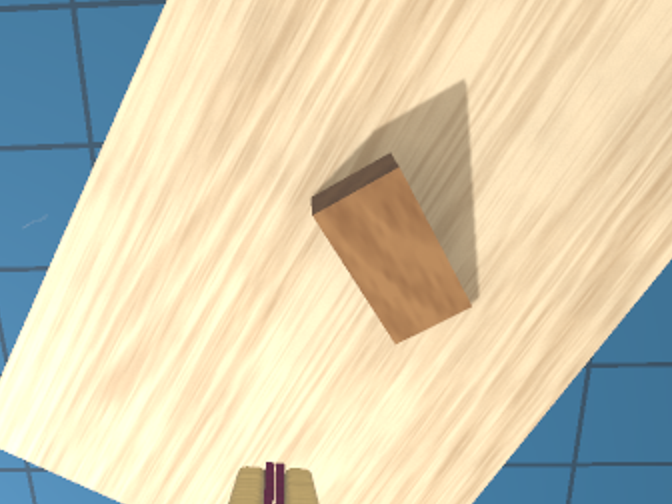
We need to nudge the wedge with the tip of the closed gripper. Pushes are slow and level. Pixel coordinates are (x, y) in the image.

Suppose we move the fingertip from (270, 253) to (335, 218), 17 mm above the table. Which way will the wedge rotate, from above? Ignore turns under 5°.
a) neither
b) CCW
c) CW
c
